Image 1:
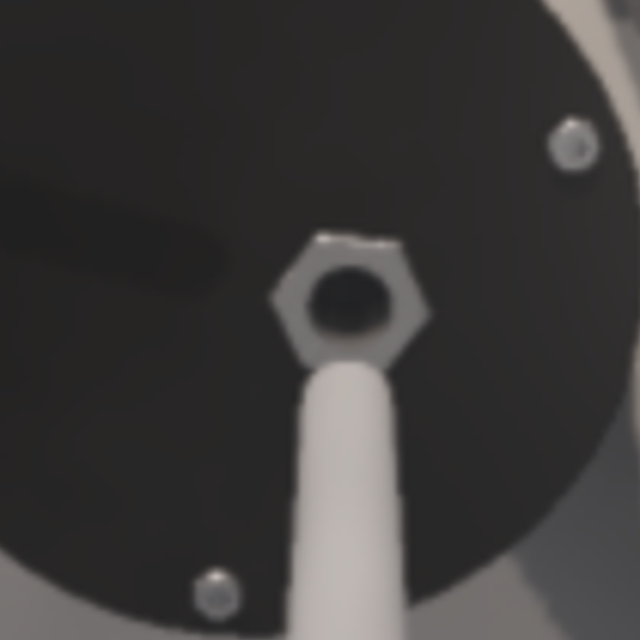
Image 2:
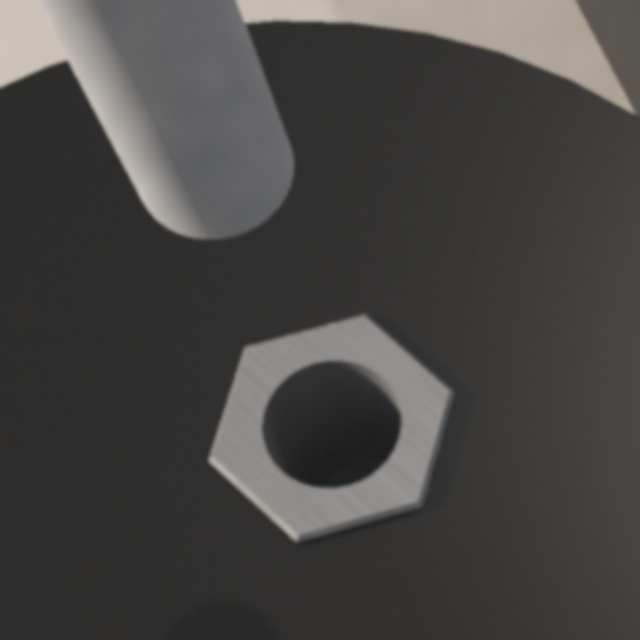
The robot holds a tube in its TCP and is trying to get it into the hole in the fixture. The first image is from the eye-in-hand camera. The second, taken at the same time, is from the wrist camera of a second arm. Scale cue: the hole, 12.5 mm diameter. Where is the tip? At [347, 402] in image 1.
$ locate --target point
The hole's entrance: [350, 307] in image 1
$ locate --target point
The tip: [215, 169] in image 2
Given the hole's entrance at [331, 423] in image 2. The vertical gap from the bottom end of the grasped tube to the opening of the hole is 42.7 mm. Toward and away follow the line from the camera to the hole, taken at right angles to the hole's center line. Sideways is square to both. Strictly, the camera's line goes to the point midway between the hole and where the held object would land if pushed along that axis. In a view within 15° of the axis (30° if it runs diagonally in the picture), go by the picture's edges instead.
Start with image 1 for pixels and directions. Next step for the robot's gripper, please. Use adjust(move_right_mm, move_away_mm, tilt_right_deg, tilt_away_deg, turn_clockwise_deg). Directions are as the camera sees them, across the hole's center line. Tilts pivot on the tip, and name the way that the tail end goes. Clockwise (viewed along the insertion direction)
adjust(0.4, 0.0, 0, 0, 0)
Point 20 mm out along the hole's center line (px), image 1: [350, 348]
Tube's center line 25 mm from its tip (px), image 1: [347, 475]
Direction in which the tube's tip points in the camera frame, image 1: [0.00, -0.27, 0.96]
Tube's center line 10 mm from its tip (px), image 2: [177, 83]
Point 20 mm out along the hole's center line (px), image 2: [285, 319]
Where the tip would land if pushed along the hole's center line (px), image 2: [331, 427]
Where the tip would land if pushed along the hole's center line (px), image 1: [347, 307]
